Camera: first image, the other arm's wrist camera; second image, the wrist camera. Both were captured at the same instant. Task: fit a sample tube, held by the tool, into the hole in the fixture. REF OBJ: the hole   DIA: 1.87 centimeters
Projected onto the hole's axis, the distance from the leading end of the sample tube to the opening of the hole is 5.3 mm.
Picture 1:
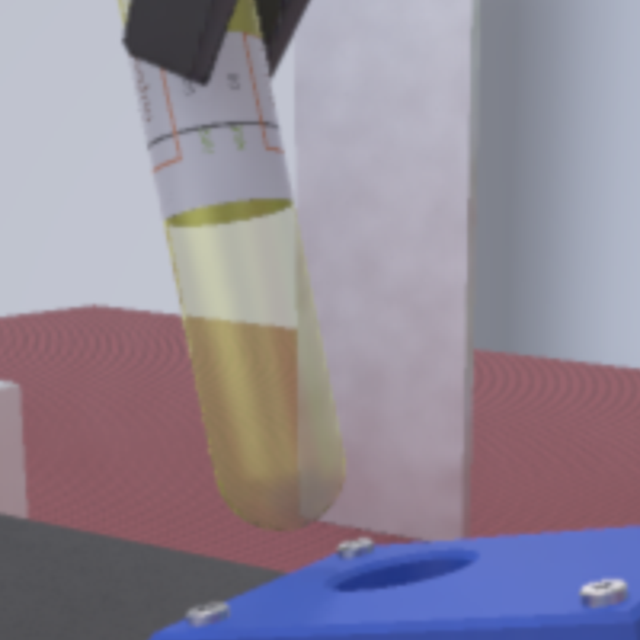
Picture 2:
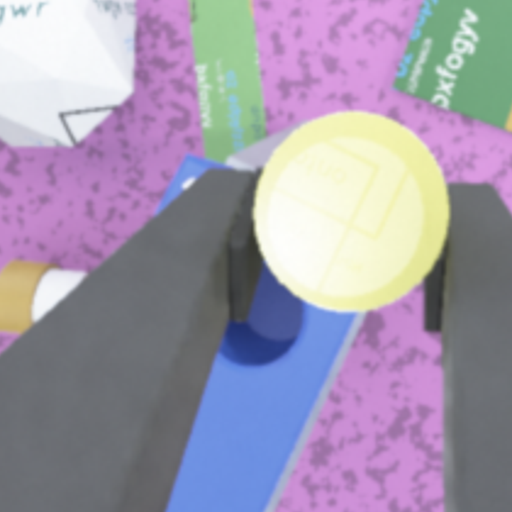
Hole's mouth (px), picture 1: [402, 569]
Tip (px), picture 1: [293, 528]
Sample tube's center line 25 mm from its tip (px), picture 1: [257, 353]
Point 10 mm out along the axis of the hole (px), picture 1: [388, 494]
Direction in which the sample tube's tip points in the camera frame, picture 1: [0.19, 0.98, 0.06]
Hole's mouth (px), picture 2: [253, 314]
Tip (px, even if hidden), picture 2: [337, 224]
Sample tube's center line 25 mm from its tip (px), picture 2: [339, 222]
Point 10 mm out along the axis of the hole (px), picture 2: [244, 320]
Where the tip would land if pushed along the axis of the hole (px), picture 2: [339, 224]
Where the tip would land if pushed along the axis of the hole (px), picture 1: [300, 564]
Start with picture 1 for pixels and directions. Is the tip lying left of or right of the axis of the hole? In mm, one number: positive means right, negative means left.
-13
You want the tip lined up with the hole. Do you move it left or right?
Right
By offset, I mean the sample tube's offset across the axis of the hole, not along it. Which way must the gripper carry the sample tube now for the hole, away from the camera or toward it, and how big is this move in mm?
Toward the camera, 18 mm.
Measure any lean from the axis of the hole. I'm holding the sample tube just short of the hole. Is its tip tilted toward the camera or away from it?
Toward the camera.
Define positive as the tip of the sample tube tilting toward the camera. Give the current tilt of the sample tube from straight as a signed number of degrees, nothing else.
5
